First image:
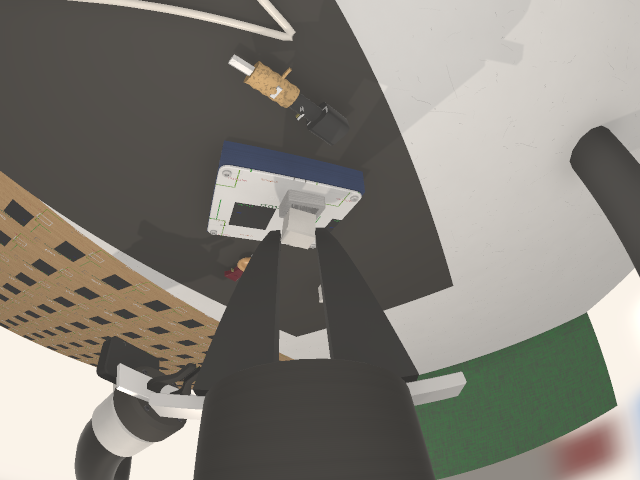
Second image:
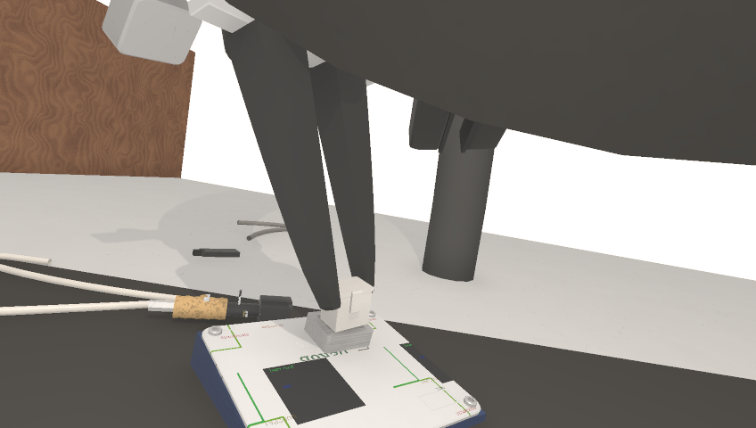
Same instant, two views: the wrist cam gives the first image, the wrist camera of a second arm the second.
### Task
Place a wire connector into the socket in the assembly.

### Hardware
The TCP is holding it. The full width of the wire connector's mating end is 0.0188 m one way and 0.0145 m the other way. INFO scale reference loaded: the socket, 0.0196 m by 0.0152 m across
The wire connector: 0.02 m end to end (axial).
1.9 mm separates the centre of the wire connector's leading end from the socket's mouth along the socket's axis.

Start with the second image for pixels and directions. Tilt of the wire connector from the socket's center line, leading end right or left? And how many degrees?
right, 8.6°
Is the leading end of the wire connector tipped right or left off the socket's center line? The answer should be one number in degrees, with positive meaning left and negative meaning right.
-8.6
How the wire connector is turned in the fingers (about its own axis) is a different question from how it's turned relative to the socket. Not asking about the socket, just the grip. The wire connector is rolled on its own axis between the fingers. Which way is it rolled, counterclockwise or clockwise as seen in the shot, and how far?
Clockwise, 22.8°
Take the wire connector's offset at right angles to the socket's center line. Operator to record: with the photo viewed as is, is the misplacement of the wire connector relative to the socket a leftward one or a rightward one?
Rightward
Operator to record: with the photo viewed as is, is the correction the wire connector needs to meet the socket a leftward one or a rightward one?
Leftward
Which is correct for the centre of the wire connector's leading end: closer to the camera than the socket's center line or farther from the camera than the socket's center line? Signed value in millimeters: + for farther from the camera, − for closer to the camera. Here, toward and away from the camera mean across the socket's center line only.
-3
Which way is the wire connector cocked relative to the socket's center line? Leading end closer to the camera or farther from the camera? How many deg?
farther, 1.0°
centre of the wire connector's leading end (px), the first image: [299, 216]
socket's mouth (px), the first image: [301, 212]
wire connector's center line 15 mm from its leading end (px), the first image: [298, 234]
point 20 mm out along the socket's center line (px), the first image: [302, 237]
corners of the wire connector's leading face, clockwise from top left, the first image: [290, 207], [316, 214], [308, 226], [283, 219]
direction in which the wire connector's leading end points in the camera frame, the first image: [0.03, -0.82, 0.57]
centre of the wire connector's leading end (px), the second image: [344, 321]
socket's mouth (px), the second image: [340, 321]
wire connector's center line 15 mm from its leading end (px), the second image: [347, 293]
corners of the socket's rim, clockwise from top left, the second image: [316, 315], [348, 312], [364, 327], [331, 331]
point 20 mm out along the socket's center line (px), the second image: [350, 285]
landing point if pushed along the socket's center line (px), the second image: [343, 325]
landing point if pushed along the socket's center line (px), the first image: [299, 214]
